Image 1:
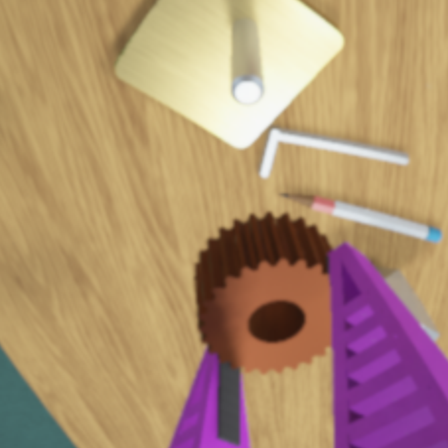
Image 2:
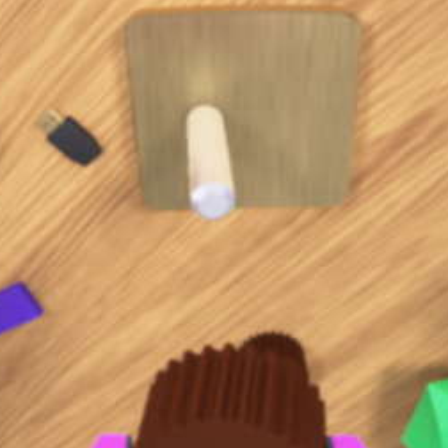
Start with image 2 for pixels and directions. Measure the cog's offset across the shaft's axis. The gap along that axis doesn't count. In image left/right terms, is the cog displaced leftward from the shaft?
No
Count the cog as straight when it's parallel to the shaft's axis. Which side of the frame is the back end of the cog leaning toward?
Left
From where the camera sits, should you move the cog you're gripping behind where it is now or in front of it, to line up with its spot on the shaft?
Behind
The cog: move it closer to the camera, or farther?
Farther
